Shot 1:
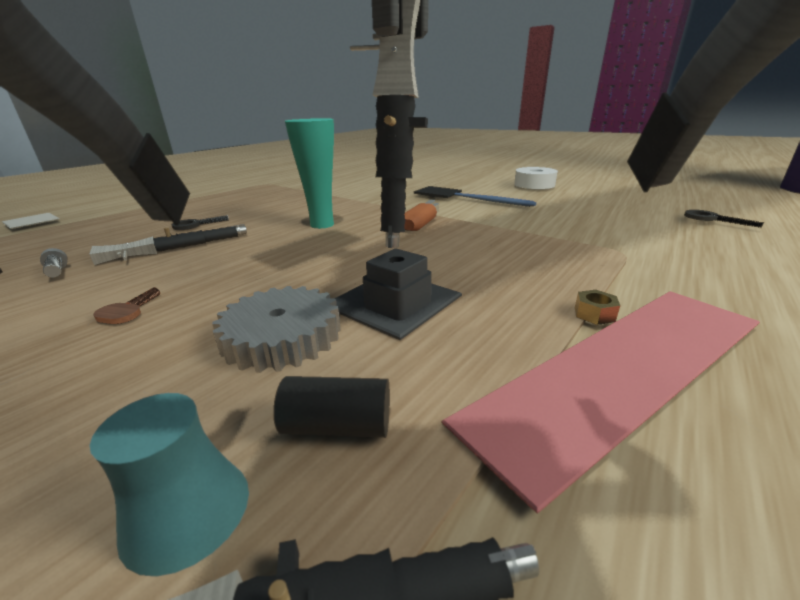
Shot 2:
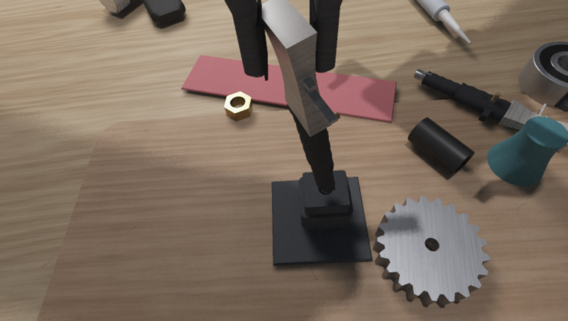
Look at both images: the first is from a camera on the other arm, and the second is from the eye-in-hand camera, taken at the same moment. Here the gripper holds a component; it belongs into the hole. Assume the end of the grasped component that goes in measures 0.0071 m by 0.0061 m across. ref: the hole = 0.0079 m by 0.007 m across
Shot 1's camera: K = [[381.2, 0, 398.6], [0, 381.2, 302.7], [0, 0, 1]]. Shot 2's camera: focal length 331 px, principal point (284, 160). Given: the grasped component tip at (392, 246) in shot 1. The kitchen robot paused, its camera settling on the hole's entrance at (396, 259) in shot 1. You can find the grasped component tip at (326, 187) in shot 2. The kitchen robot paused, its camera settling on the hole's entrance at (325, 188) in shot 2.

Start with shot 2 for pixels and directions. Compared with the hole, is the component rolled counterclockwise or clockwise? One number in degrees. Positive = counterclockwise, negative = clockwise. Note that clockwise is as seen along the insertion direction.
+24

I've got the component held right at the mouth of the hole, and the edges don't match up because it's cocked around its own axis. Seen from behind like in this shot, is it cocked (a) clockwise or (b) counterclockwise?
b

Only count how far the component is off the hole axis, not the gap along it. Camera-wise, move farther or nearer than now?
Farther

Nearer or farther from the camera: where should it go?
farther

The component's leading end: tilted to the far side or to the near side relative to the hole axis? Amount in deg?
far side, 5°
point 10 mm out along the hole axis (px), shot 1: (396, 237)
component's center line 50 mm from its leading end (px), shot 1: (395, 121)
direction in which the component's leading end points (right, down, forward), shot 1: [-0.03, 0.94, 0.34]
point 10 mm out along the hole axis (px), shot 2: (326, 178)
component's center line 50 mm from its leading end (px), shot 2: (311, 128)
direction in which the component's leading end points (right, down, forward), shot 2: [0.21, 0.47, 0.86]
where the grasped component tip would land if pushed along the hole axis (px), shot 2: (326, 193)
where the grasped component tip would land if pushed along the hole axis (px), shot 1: (392, 257)

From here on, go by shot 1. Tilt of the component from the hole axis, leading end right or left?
left

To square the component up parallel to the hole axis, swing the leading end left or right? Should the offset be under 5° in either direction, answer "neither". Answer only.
neither
